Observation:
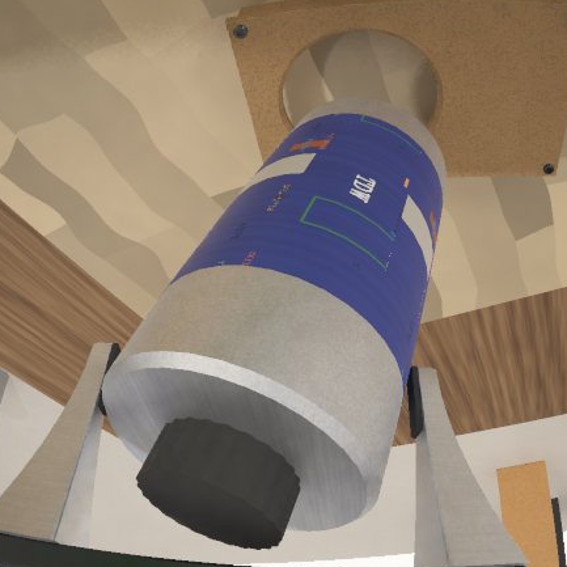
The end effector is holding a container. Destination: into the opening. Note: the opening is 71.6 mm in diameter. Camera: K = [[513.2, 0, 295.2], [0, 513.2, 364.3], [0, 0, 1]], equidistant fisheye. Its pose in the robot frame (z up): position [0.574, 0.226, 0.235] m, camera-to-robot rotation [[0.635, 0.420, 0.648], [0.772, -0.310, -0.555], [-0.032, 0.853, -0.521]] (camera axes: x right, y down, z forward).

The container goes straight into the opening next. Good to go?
Not yet. Swing the container's rear end 14 degrees right and 12 degrees away from the camera, pivoting on its leading end. Then slide it straight in.
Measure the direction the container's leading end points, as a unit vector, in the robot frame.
[0.29, 0.12, -0.95]
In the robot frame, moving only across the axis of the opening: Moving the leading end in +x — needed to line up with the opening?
No
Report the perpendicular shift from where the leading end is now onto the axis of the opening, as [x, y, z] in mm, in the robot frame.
[-1.4, 3.1, 0.0]
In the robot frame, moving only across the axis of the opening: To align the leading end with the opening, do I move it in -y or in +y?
+y
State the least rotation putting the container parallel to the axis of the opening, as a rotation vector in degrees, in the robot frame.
[-7, 17, 0]
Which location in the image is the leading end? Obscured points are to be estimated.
[364, 172]
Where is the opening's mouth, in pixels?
[361, 102]
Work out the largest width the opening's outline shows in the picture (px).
157
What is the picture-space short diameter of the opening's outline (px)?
131
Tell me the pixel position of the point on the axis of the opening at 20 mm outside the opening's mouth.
[364, 124]
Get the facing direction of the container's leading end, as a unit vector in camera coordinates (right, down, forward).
[0.31, -0.72, 0.62]
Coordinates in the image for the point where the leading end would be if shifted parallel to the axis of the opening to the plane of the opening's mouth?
[357, 108]
